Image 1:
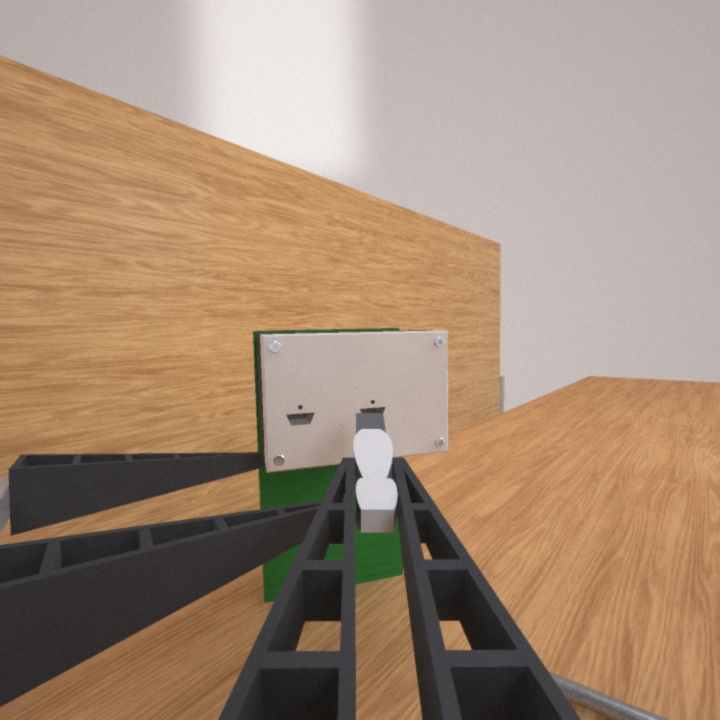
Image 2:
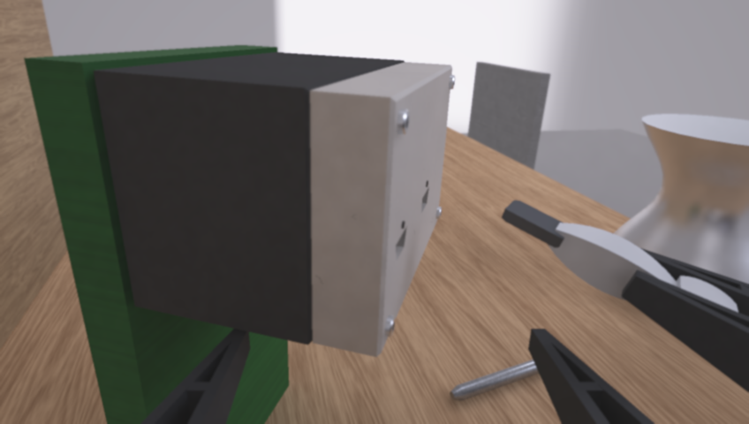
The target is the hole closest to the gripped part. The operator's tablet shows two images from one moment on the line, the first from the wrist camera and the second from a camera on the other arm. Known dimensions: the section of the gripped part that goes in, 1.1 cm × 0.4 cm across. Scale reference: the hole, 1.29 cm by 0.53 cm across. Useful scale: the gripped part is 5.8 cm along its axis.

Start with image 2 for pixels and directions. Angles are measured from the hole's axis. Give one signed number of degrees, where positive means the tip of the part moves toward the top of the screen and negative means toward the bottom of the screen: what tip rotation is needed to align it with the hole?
-20.3
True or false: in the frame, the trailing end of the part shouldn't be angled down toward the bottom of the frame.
True
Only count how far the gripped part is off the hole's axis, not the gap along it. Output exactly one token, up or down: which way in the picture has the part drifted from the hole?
up
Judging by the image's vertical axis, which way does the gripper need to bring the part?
Down
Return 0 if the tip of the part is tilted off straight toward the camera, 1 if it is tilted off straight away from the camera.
1
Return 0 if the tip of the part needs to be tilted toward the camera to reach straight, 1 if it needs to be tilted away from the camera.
0
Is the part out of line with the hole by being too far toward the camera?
Yes
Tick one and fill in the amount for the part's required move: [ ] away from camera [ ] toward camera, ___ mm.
Away from camera, 10.3 mm
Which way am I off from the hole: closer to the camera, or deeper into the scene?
Closer to the camera.
